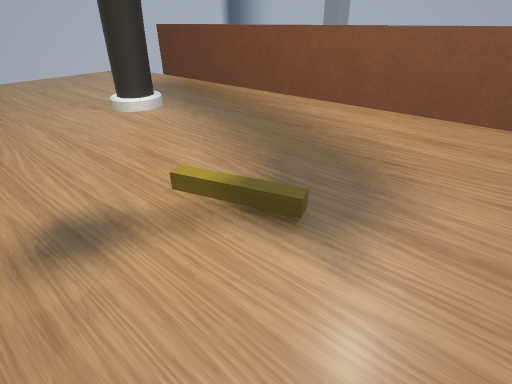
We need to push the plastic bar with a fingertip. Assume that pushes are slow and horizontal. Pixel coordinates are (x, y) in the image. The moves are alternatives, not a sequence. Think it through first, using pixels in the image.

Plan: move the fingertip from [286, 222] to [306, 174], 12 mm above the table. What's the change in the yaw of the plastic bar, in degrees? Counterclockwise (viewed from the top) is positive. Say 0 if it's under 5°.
Center of mass: [235, 188]
Looking along the push, its line passes 55 mm right of the center of mass.
Pushing on the right turns it counterclockwise.
Answer: 41

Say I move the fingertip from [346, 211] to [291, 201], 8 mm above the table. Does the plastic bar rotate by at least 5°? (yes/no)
Center of mass: [235, 188]
Looking along the push, its line passes 2 mm left of the center of mass.
That leaves almost no lever to turn it.
Answer: no

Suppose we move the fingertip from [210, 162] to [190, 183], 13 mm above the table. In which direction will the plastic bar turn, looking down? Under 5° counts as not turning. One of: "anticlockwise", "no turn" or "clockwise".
Center of mass: [235, 188]
Looking along the push, its line passes 40 mm right of the center of mass.
Pushing on the right turns it counterclockwise.
Answer: anticlockwise
